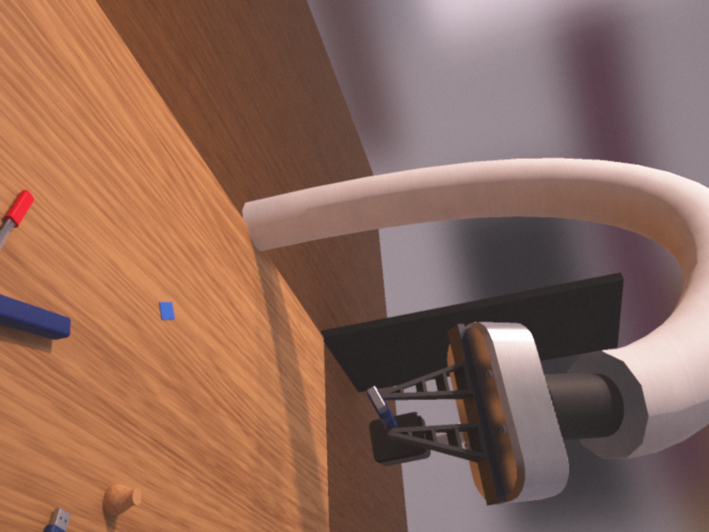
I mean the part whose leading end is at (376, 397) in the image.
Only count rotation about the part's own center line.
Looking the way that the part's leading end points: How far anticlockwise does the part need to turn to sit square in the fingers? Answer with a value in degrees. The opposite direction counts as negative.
+20

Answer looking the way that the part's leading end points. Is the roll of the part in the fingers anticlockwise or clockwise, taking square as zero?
clockwise

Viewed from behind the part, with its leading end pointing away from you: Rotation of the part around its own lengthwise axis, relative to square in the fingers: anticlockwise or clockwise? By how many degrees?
clockwise, 20 degrees

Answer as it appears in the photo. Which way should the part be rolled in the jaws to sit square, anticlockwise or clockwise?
clockwise
